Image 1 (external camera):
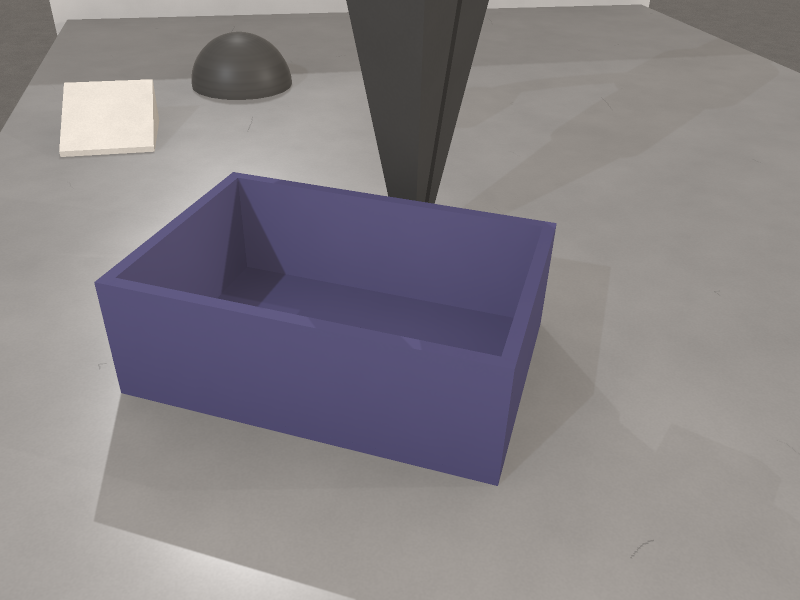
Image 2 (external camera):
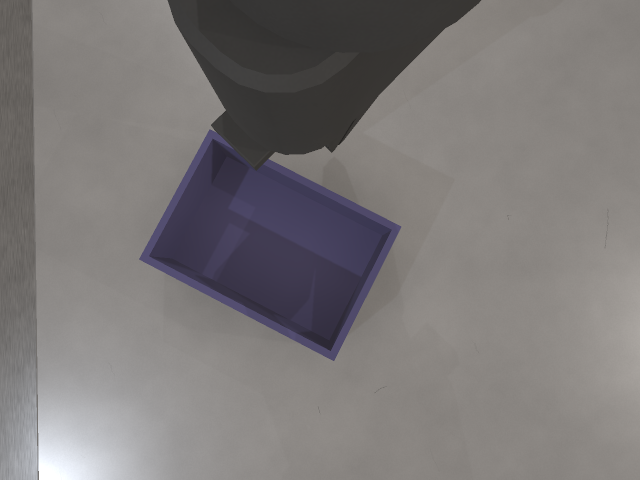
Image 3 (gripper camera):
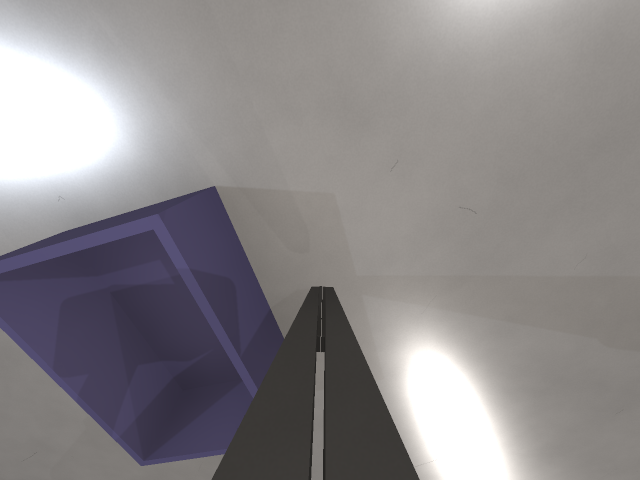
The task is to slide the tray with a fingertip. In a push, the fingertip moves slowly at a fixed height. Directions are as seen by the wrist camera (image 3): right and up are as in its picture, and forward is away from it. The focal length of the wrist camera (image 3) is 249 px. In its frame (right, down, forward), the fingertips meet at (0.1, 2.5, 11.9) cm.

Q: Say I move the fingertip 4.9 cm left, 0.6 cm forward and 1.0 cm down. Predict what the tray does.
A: It slides along with almost no turn.
